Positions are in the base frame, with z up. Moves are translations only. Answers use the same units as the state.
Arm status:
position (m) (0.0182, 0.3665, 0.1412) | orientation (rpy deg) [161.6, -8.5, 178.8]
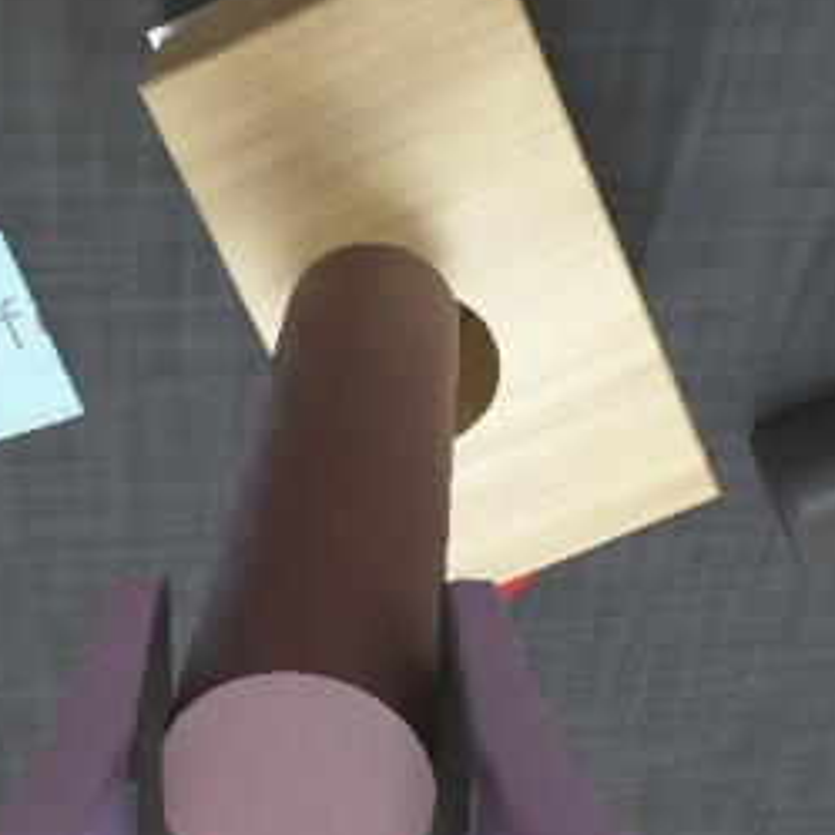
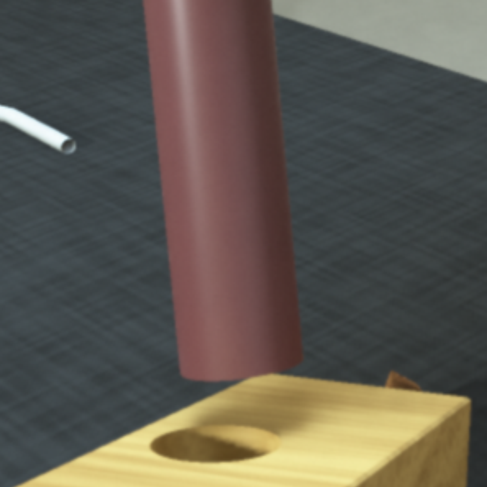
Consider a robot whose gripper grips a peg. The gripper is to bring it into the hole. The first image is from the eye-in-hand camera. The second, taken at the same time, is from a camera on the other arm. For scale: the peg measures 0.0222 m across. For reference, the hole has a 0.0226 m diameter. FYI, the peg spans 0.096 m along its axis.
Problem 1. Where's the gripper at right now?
(0.0182, 0.3665, 0.1412)

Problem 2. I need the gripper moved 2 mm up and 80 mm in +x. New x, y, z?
(0.0982, 0.3665, 0.1432)
